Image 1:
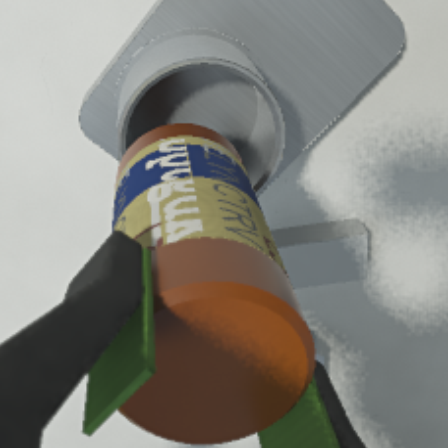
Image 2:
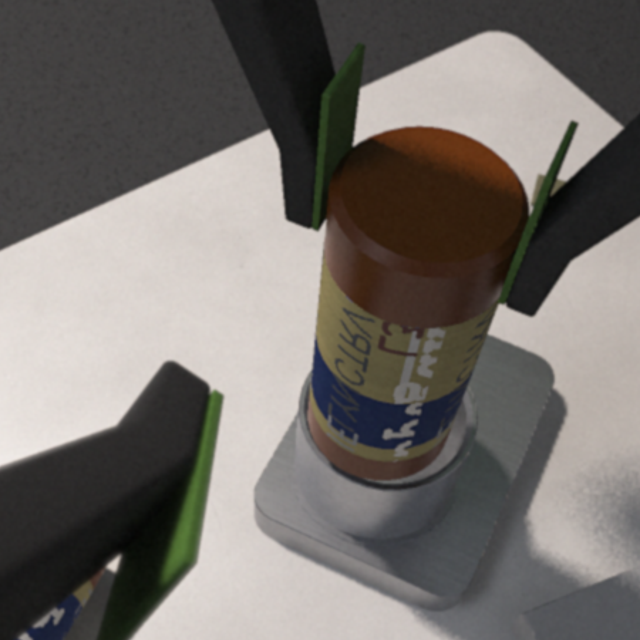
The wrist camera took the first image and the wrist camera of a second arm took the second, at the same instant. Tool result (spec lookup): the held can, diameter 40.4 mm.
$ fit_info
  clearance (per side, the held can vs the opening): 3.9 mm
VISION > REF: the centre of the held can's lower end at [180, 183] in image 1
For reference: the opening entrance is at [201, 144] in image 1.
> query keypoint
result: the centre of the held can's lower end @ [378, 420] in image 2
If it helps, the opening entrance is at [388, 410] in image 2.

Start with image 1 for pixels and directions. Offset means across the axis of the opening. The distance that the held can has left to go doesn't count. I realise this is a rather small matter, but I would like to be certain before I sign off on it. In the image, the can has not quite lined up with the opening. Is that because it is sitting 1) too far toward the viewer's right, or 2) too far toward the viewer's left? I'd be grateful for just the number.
2
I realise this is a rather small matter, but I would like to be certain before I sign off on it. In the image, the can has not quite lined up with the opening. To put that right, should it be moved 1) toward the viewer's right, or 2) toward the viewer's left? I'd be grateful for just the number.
1
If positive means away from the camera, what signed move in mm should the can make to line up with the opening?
-7.1 mm
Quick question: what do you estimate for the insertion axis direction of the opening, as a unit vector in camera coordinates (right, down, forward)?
[-0.04, -0.52, 0.86]
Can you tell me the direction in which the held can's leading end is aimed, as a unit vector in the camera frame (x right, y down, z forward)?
[-0.04, -0.52, 0.86]
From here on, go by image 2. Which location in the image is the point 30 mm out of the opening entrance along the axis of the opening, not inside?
[403, 352]
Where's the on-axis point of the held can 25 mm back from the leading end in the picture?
[389, 371]
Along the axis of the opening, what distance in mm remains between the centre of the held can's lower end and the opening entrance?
10.5 mm
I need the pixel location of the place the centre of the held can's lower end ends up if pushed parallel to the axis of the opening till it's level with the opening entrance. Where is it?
[374, 439]
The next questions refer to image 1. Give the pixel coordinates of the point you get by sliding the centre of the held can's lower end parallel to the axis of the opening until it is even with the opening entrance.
[178, 170]
